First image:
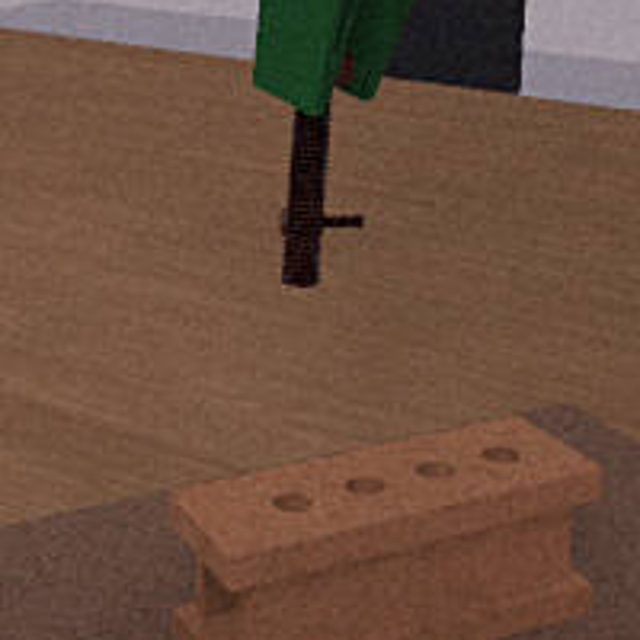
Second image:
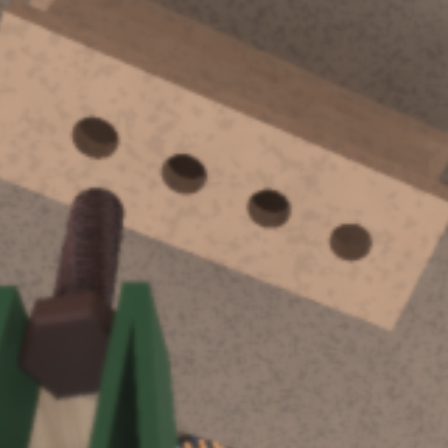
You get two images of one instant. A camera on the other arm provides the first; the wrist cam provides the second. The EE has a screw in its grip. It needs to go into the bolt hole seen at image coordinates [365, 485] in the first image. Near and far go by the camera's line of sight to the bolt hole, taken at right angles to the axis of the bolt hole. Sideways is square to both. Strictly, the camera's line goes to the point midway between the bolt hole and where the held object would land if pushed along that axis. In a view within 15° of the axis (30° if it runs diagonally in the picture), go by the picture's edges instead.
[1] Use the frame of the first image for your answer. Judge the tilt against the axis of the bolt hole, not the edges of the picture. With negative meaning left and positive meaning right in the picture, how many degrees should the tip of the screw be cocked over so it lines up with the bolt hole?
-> 4°

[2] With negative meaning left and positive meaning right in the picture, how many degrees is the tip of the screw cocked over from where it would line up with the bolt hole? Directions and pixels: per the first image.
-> -4°

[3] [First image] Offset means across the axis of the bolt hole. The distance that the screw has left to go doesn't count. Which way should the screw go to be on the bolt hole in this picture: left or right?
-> right

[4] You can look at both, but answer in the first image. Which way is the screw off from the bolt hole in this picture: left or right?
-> left

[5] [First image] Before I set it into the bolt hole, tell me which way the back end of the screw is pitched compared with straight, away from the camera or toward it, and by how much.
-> Away from the camera by 6°

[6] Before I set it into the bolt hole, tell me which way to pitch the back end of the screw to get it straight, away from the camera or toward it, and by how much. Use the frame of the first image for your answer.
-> Toward the camera by 6°

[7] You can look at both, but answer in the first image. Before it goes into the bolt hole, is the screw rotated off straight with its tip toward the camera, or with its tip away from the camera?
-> It's rotated with its tip toward the camera.

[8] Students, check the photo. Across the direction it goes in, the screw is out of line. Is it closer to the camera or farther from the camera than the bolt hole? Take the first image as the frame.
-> Farther

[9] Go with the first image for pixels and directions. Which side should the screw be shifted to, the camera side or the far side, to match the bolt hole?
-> The camera side, 2 mm.

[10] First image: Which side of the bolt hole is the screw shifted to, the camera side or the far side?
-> The far side, 2 mm.
